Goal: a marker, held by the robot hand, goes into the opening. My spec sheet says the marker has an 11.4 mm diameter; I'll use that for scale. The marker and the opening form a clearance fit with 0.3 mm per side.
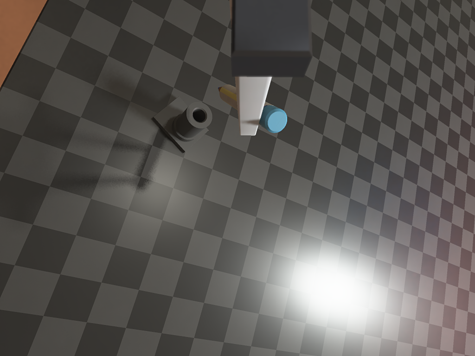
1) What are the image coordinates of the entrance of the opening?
[199, 115]
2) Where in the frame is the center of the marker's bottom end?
[218, 88]
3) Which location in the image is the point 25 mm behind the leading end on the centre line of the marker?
[229, 94]
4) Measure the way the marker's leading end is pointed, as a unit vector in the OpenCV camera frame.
[-0.33, -0.42, 0.84]
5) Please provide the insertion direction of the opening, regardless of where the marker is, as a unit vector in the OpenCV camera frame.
[-0.44, 0.11, 0.89]
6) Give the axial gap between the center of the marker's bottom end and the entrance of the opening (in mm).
47.4 mm
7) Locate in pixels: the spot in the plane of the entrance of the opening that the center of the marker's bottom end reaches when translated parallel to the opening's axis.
[198, 108]
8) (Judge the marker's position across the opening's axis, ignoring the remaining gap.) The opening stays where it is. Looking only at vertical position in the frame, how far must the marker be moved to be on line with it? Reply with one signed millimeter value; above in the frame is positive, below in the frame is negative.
-5.7 mm
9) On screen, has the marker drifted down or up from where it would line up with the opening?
Up
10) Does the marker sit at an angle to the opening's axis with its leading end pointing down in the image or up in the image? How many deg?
Up, 31°
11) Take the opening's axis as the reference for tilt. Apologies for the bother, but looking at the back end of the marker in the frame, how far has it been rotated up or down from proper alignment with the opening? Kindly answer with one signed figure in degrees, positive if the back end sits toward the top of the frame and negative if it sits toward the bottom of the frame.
-31°
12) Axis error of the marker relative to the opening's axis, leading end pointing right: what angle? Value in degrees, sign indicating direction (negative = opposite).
2
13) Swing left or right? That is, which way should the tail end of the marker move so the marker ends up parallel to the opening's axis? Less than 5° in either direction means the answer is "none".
none
